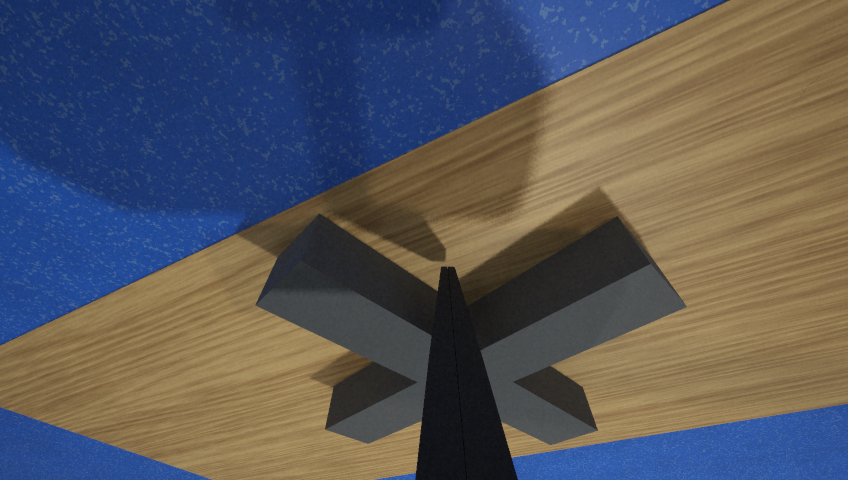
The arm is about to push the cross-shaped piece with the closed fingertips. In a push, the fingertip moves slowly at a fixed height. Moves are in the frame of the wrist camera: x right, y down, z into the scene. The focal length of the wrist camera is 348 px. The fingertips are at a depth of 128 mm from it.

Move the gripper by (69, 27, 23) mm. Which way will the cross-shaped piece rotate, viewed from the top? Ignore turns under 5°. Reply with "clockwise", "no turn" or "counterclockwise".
clockwise
